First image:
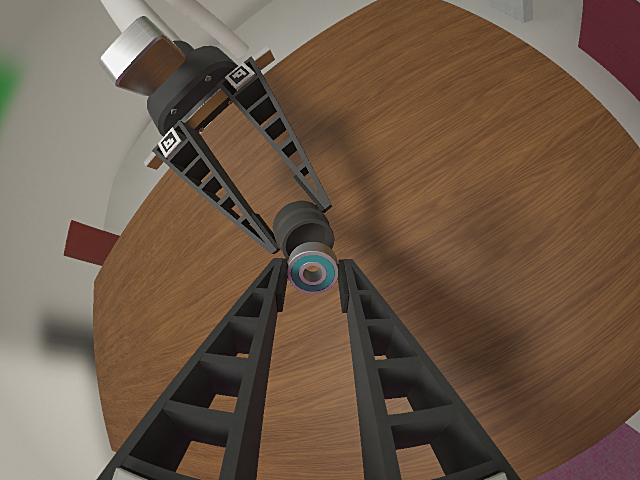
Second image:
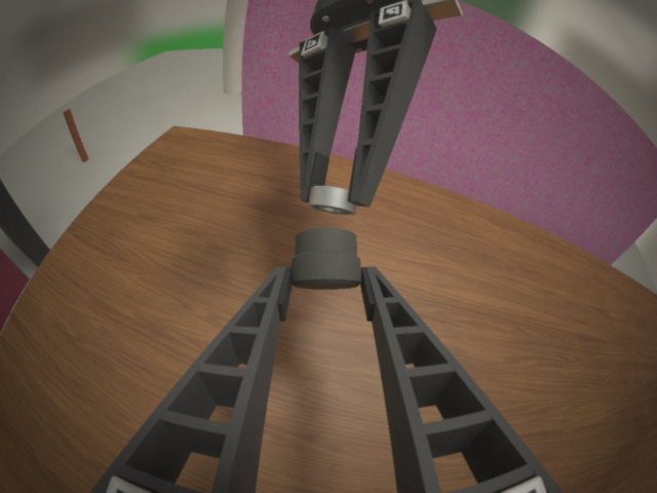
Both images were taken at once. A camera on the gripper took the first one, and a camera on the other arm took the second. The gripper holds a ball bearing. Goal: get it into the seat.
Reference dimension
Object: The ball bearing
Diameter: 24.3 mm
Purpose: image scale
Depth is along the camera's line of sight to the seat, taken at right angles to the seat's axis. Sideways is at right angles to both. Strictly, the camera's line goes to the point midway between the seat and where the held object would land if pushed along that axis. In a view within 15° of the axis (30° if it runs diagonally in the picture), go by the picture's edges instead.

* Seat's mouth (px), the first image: (308, 244)
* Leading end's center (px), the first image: (312, 263)
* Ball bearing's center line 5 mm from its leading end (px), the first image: (312, 269)
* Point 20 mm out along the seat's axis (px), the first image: (319, 265)
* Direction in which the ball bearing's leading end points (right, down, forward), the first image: [-0.01, -0.44, 0.90]
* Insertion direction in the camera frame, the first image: [-0.29, -0.49, 0.82]
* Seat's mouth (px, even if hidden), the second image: (326, 236)
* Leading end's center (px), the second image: (331, 210)
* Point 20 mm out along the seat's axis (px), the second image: (325, 199)
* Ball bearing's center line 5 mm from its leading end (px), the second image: (333, 200)
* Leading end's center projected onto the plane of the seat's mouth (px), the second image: (332, 237)
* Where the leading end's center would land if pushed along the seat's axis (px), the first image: (305, 248)
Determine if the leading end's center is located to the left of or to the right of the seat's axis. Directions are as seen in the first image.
Left
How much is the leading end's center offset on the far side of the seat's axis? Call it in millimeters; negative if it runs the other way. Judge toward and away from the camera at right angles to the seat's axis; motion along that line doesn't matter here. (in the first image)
1.6
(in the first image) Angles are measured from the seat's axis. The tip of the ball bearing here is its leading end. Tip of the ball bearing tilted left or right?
Right
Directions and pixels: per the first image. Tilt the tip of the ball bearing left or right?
Left
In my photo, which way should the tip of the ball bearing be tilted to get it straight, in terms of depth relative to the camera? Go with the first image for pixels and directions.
Toward the camera
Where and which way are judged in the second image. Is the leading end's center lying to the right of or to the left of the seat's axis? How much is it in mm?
Right, 3.0 mm
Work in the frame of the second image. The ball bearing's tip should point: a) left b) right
b
